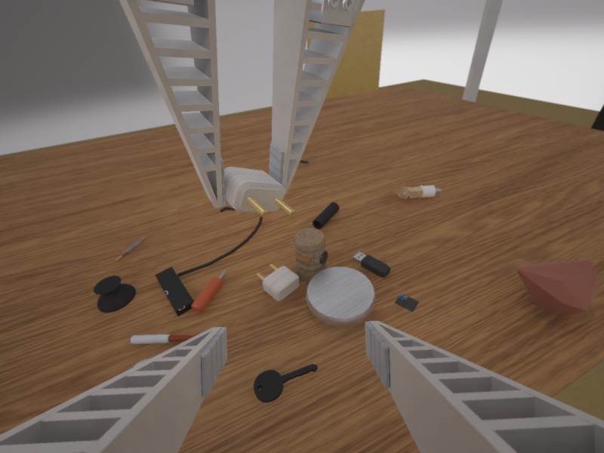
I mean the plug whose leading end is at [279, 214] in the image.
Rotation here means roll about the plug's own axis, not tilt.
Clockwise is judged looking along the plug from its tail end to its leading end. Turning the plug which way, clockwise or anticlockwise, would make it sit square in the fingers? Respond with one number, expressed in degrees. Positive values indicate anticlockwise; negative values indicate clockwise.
-17.3
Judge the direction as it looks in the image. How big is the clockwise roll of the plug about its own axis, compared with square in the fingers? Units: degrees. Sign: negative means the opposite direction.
+17.3
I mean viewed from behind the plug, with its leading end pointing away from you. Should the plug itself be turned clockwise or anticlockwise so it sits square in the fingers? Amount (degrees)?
17.3 degrees clockwise
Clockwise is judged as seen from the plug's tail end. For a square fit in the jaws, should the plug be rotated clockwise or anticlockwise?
clockwise
